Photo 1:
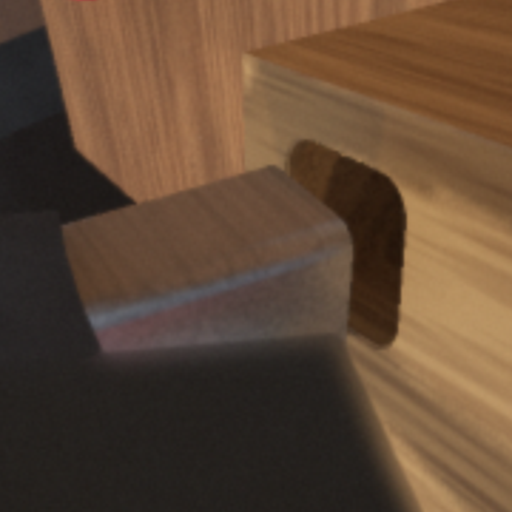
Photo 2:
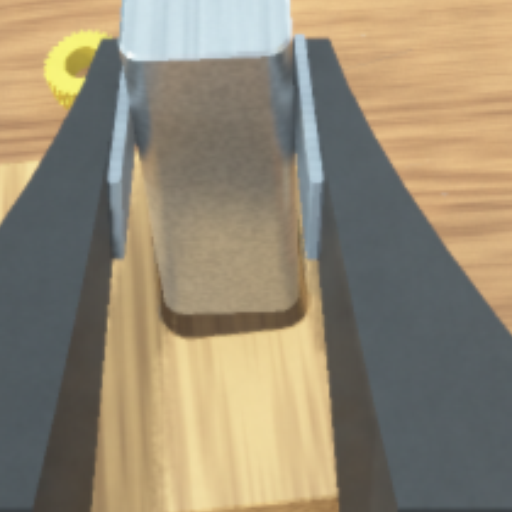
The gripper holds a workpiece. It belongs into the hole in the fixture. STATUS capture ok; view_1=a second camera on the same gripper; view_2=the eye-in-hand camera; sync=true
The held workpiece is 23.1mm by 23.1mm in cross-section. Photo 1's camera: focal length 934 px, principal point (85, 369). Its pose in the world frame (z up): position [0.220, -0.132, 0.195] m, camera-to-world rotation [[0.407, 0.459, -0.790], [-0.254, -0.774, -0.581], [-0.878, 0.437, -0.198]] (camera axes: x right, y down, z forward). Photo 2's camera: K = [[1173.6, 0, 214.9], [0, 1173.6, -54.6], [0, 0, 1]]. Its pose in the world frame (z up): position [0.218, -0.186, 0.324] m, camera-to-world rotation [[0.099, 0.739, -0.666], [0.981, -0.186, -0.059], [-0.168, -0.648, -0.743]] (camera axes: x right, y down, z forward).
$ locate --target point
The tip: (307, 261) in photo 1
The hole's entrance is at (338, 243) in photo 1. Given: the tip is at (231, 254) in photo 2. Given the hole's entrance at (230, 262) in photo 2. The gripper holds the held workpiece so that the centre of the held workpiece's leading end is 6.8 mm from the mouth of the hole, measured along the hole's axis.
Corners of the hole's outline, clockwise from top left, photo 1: (286, 132), (406, 186), (393, 359), (286, 287)
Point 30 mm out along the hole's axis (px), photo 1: (157, 303)
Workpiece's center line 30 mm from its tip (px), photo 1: (111, 323)
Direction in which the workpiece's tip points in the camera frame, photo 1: [0.93, -0.30, 0.19]
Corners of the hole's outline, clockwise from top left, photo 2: (152, 205), (291, 191), (313, 324), (162, 339)
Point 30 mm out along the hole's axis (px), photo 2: (228, 175)
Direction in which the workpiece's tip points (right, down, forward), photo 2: [0.06, 0.73, 0.68]
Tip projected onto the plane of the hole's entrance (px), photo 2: (231, 272)
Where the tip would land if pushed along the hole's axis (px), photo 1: (347, 247)

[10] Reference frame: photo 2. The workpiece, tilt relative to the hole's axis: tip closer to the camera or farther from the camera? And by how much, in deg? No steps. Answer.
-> Closer, 5°

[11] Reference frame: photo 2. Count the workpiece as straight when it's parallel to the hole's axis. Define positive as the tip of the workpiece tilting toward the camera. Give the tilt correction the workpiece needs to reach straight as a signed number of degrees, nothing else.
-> -5

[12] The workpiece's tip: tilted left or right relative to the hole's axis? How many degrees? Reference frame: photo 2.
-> Right, 3°

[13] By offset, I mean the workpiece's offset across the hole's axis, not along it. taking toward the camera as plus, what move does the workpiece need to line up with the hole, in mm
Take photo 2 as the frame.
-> -2 mm

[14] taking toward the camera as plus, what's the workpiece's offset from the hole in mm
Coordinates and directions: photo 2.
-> +2 mm

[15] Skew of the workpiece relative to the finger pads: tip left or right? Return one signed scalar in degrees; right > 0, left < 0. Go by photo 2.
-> +4

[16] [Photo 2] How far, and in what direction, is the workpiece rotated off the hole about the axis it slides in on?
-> 6 degrees clockwise

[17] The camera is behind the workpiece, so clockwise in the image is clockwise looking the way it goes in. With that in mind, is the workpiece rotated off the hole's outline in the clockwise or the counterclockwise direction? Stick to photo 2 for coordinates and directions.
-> It's rotated off in the clockwise direction.

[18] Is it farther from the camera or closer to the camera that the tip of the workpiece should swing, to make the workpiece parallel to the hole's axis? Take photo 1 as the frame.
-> Farther

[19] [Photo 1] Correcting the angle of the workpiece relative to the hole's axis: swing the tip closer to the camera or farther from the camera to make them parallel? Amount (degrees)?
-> Farther, 6°

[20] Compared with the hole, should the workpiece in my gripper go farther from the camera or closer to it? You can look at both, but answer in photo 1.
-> It should go farther from the camera.

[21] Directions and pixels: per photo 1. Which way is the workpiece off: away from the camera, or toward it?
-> toward
